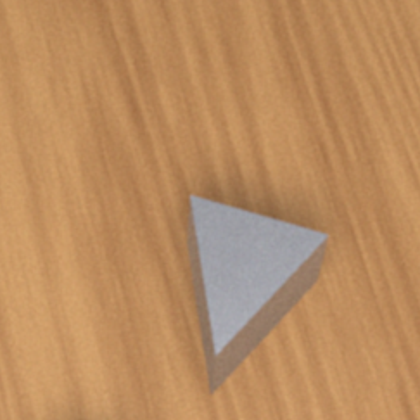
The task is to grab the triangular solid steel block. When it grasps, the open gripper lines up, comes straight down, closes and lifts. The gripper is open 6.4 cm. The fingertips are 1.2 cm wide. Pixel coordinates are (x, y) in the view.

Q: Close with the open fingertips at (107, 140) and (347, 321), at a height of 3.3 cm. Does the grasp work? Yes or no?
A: No
